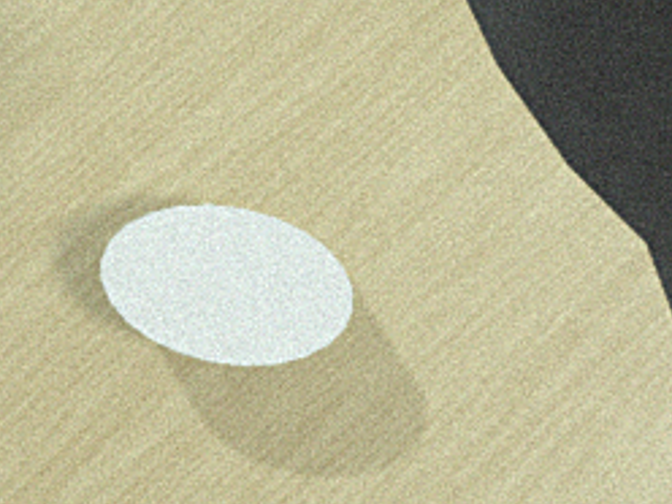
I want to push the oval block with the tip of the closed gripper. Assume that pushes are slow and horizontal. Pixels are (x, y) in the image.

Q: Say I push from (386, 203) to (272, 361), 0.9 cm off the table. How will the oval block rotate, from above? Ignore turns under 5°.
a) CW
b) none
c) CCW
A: a
